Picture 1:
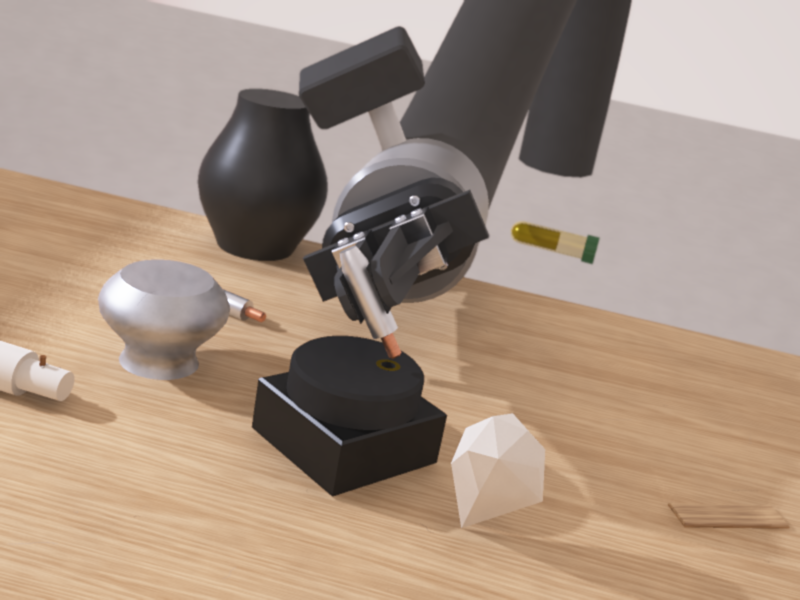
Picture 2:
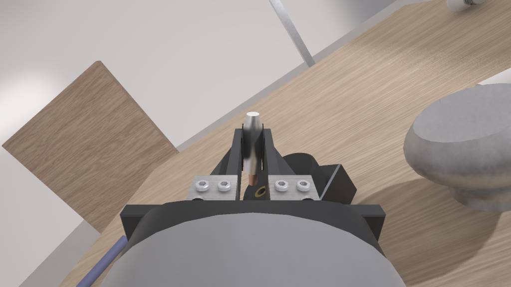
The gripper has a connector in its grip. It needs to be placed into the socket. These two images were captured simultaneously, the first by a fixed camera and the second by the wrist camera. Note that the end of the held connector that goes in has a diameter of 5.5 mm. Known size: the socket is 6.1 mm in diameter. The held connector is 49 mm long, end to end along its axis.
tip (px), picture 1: [395, 356]
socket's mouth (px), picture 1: [388, 365]
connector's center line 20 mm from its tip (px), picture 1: [376, 312]
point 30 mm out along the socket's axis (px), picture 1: [400, 299]
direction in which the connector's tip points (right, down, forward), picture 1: [0.40, 0.89, 0.21]
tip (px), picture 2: [252, 184]
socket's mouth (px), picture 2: [261, 191]
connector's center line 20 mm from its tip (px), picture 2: [252, 157]
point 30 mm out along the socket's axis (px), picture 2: [234, 156]
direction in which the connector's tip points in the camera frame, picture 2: [0.00, 0.89, 0.45]
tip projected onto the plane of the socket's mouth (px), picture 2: [258, 191]
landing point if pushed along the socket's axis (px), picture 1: [393, 369]
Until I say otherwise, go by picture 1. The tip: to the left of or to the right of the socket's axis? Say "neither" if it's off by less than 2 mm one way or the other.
right
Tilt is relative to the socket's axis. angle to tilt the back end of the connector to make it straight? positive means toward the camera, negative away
+8°
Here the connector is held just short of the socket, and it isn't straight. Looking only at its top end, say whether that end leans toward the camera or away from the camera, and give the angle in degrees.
Away from the camera, 8°
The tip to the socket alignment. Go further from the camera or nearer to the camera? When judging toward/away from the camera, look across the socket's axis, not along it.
further
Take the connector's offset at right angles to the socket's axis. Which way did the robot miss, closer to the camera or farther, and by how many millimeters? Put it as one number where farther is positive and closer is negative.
-3 mm
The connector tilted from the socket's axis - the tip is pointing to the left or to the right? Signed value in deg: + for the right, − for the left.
+34
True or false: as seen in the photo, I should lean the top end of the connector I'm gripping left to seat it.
False
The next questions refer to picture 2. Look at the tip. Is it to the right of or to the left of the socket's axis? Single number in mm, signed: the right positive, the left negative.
-2
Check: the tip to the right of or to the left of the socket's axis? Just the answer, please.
left
